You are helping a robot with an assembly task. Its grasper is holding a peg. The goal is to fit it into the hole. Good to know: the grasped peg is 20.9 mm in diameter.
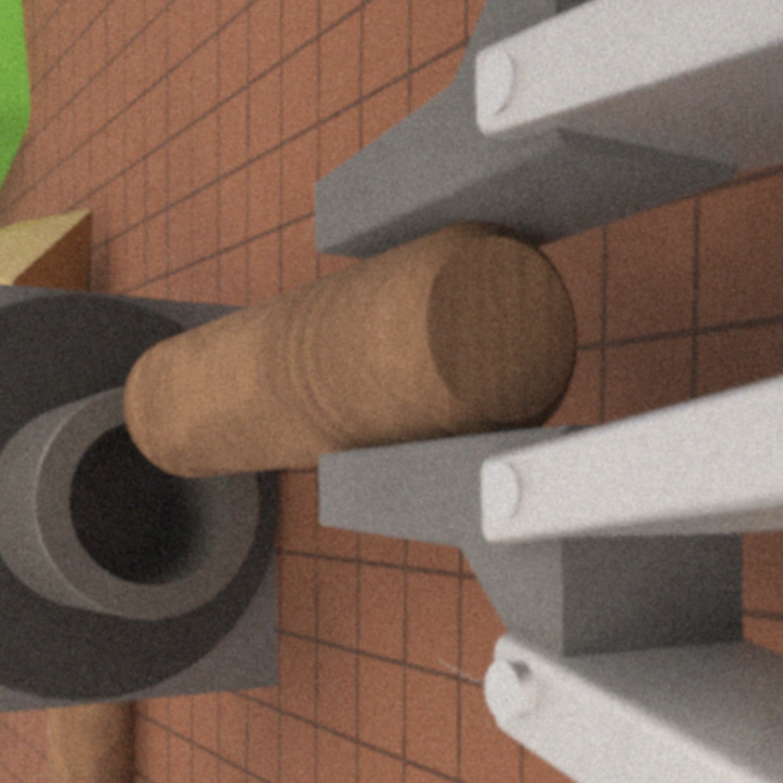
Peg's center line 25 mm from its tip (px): (256, 391)
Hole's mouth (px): (153, 502)
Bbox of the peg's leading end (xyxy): [133, 352, 239, 464]
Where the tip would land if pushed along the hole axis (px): (184, 409)
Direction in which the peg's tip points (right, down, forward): [-0.53, 0.00, 0.85]

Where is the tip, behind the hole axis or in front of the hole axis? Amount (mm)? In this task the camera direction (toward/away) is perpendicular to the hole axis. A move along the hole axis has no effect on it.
7.5 mm behind

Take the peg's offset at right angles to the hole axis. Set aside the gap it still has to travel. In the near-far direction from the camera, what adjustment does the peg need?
Move it nearer the camera.
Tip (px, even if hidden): (187, 408)
